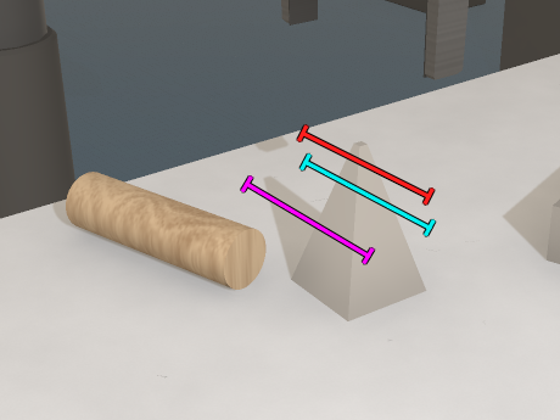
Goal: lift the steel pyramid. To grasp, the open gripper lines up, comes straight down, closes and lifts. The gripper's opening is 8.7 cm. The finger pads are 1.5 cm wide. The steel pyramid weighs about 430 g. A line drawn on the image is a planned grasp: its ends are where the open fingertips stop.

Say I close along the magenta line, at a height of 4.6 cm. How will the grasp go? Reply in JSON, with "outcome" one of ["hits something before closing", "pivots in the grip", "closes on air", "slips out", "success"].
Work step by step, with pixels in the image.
Open fingertips: [246, 184] and [368, 255]
Way in: clear.
Between the pads: nothing. They close 1.4 cm to the side of it.
Answer: {"outcome": "closes on air"}
